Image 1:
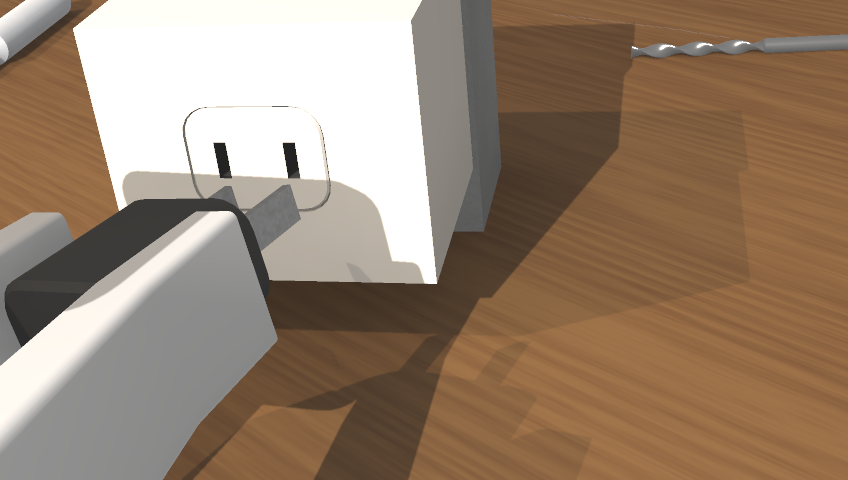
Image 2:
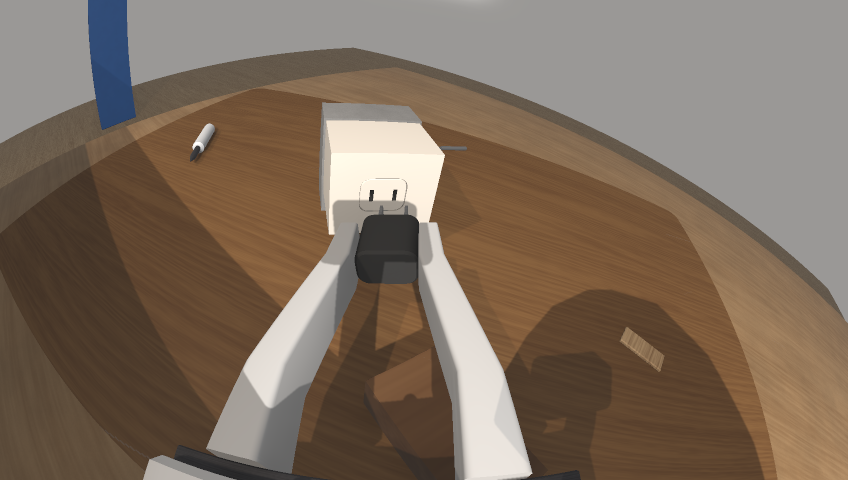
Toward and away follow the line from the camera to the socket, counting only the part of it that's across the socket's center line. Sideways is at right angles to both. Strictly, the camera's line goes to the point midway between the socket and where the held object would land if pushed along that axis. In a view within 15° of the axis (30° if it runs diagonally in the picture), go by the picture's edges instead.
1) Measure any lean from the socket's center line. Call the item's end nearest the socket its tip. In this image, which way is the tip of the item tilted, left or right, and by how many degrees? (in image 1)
Right, 15 degrees

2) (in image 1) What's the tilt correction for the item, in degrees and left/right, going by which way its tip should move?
15° left

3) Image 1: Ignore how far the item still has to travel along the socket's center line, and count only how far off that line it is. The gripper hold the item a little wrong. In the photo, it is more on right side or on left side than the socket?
Right side

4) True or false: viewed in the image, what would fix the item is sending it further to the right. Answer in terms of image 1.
False

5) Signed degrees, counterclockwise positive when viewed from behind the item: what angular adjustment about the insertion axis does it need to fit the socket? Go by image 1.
-10

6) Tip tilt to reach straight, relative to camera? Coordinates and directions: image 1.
10° away from the camera.

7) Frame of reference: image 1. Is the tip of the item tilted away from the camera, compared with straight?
No
